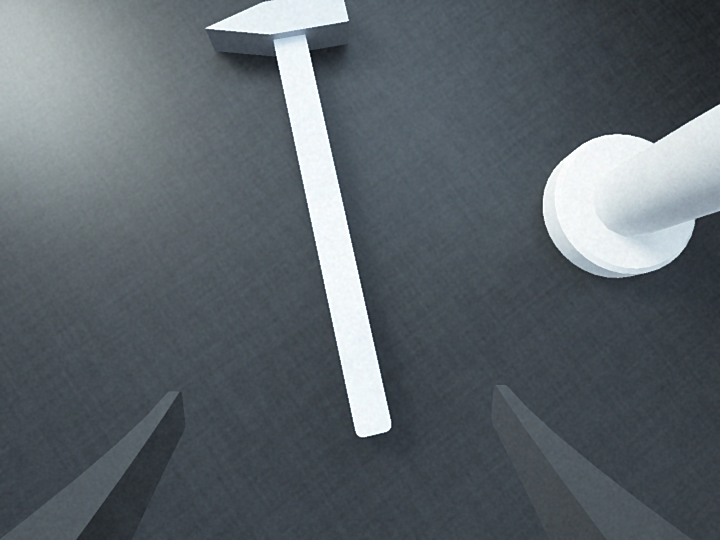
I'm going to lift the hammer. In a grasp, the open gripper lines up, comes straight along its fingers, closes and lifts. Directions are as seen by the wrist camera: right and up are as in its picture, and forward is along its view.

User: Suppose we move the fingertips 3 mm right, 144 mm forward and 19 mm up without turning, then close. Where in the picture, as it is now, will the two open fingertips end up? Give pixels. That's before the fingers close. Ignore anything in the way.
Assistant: [281, 304] and [429, 302]

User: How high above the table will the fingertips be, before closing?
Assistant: 13 mm

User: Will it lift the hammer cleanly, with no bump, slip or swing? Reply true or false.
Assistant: false

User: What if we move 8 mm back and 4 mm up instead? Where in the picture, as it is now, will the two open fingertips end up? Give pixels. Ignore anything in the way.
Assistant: [171, 401] and [500, 394]

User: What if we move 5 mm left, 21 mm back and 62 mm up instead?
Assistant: [130, 172] and [497, 173]
